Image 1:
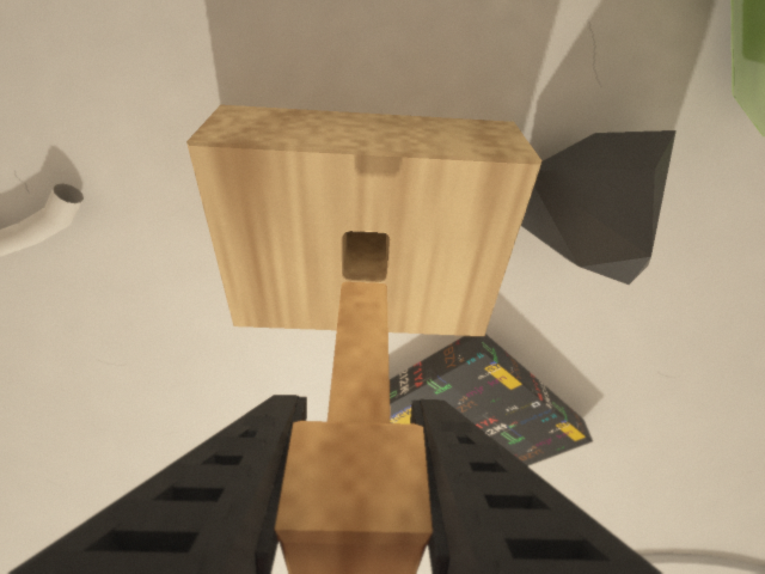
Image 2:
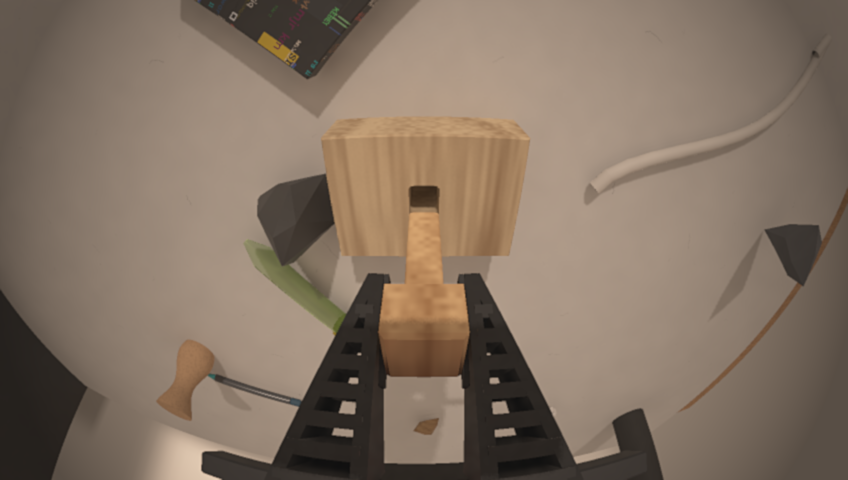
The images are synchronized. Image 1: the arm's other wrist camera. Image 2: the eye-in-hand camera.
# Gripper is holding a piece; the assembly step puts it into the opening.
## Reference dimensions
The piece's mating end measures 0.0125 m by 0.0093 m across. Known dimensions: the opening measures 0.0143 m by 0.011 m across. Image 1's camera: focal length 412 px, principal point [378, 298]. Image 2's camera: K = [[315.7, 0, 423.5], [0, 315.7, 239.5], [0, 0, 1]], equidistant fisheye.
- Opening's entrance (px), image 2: [423, 203]
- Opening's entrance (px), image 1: [365, 257]
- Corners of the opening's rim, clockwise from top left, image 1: [342, 231], [390, 233], [386, 281], [342, 279]
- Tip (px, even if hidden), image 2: [424, 227]

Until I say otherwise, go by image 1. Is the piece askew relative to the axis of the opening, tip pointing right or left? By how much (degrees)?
0 degrees
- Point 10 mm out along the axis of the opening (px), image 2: [423, 218]
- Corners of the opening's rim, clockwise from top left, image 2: [408, 186], [439, 186], [438, 219], [409, 219]
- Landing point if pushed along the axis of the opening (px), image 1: [365, 258]
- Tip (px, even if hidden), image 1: [363, 302]
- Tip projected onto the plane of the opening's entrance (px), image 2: [424, 202]
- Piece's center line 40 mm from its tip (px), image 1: [355, 494]
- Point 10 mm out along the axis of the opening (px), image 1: [364, 284]
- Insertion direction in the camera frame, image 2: [0.00, -0.60, 0.80]
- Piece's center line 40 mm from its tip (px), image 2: [424, 328]
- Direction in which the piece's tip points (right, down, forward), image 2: [0.00, -0.60, 0.80]
